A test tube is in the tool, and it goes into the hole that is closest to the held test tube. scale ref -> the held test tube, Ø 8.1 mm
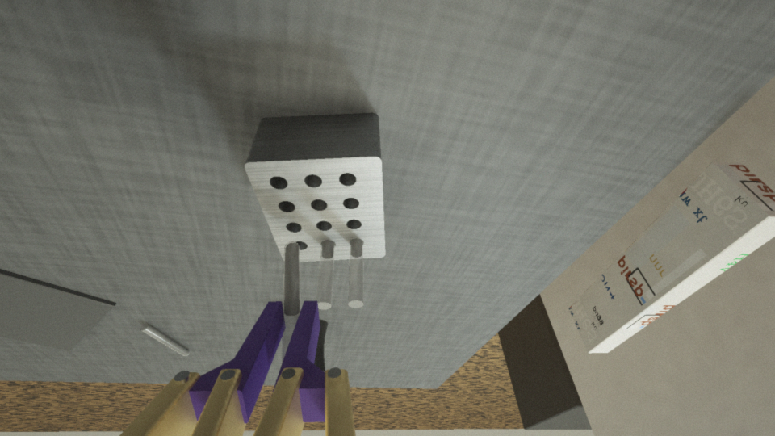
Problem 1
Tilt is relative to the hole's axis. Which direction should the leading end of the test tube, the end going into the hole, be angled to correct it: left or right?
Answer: right
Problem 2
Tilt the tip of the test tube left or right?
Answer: Right
